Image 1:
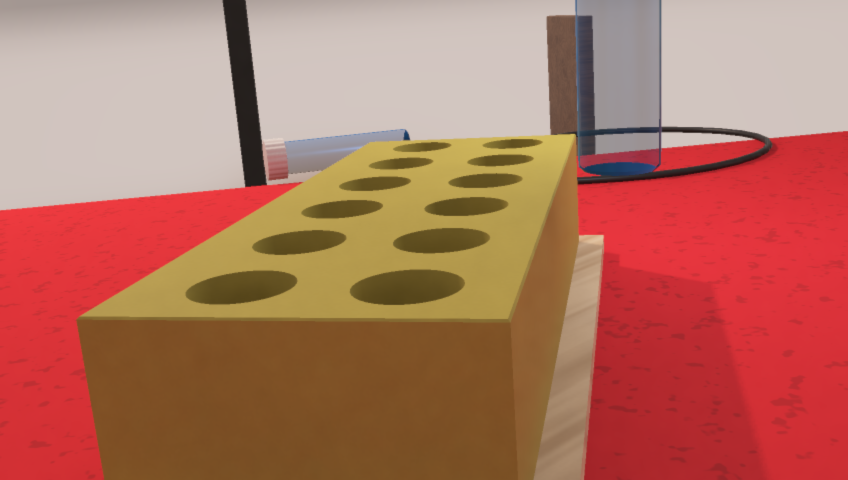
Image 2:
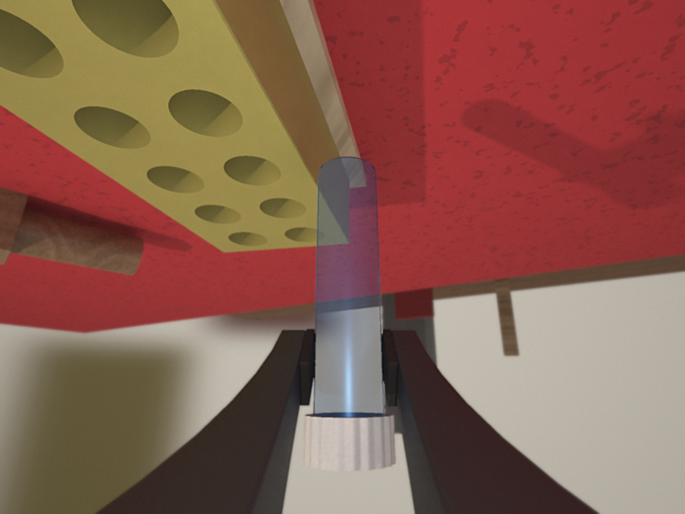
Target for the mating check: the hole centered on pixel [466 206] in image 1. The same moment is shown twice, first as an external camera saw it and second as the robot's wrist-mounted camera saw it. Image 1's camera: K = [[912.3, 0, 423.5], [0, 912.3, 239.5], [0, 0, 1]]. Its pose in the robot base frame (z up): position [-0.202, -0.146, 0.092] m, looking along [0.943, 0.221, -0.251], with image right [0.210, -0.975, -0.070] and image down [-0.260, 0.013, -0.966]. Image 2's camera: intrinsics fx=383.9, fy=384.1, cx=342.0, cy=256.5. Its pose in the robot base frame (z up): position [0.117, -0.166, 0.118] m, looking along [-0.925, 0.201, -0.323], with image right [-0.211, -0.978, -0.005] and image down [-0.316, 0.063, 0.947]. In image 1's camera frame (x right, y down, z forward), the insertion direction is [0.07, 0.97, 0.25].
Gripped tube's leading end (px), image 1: (619, 168)
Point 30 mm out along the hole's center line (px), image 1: (458, 78)
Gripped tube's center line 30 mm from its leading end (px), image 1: (618, 36)
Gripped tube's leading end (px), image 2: (347, 171)
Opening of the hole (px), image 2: (252, 171)
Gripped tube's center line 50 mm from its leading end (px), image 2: (348, 326)
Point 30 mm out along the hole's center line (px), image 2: (245, 250)
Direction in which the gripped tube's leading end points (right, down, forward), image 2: [0.00, -0.95, 0.32]
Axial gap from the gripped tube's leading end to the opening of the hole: 7.1 mm
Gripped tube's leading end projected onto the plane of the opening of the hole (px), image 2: (347, 152)
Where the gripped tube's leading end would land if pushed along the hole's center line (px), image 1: (619, 198)

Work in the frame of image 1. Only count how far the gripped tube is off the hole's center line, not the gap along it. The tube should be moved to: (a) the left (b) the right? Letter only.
a

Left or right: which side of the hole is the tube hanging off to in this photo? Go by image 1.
right

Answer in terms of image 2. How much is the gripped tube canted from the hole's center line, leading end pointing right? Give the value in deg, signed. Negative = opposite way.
0
